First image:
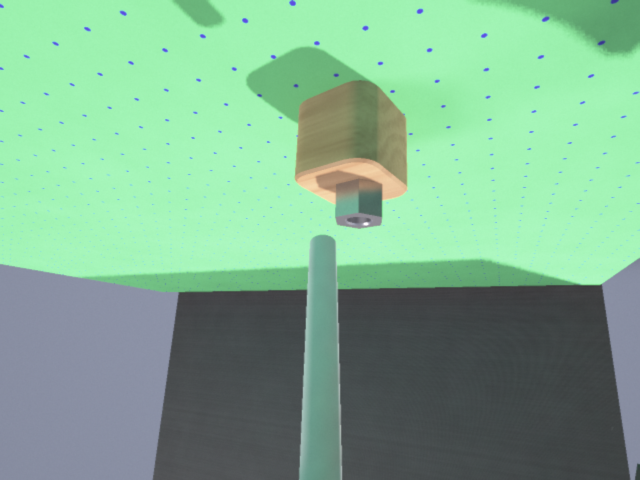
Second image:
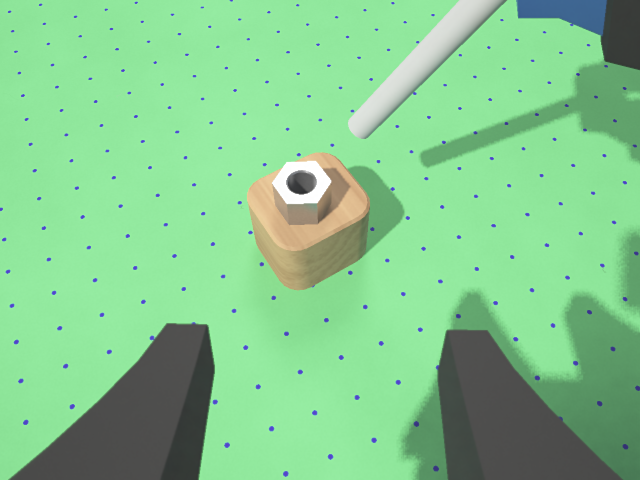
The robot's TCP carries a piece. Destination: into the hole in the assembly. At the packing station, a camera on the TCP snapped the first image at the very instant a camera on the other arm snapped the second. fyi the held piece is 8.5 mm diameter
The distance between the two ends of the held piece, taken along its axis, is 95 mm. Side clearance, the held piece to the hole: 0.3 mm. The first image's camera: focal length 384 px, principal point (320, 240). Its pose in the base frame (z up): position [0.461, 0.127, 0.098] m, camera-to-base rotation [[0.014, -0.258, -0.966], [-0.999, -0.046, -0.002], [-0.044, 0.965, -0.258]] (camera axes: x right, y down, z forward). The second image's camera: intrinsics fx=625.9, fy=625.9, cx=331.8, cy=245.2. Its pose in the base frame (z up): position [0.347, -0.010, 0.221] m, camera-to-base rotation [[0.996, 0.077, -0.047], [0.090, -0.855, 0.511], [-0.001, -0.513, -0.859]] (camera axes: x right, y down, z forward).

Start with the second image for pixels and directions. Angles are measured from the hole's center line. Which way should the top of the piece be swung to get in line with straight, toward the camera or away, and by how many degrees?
Away from the camera, 4°
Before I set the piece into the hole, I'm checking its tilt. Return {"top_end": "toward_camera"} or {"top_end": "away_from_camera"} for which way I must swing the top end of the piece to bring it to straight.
{"top_end": "away_from_camera"}
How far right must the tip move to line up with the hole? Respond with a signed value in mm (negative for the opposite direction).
-19.0
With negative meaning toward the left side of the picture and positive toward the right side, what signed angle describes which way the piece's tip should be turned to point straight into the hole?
+29°
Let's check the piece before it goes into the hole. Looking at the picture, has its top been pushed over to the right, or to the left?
Right
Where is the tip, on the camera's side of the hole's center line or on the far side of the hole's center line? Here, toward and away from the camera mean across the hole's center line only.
far side
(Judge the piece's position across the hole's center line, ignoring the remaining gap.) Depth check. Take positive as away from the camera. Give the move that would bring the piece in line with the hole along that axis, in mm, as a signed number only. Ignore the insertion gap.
-11.3
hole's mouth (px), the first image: (358, 221)
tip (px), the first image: (322, 243)
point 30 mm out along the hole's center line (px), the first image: (357, 303)
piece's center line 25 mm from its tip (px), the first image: (322, 310)
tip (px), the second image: (359, 127)
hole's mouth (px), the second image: (301, 182)
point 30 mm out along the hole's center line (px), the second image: (297, 119)
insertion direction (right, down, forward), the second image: [0.00, 0.51, 0.86]
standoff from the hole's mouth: 13.8 mm
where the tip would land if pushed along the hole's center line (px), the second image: (358, 155)
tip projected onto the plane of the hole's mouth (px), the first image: (324, 202)
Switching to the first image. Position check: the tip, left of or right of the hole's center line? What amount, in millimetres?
12.0 mm left
